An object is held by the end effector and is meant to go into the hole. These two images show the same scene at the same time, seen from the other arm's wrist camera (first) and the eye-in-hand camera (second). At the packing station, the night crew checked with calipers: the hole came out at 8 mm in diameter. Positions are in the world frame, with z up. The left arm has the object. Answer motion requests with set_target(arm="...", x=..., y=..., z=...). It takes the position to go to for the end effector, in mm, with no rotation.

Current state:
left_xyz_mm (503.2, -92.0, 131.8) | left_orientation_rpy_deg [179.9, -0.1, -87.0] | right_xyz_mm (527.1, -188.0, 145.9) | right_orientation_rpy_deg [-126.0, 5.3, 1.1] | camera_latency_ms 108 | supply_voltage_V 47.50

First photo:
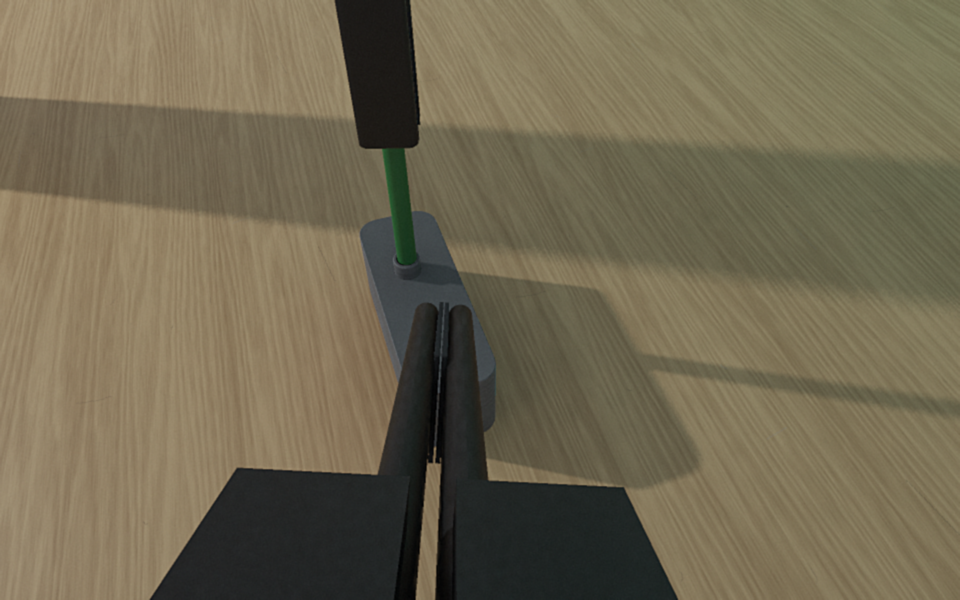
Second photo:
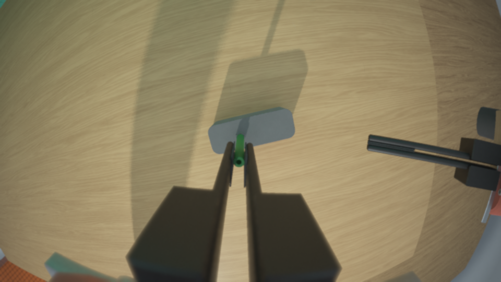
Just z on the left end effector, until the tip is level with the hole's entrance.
set_target(arm="left", x=503.2, y=-92.0, z=131.6)

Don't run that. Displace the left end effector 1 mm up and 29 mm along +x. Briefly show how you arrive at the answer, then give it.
Now at (503.2, -92.0, 131.8)
Move by (29.0, 0.0, 1.0)
x: 503.2 + 29.0 = 532.2
y: -92.0 + 0.0 = -92.0
z: 131.8 + 1.0 = 132.8
Answer: set_target(arm="left", x=532.2, y=-92.0, z=132.8)
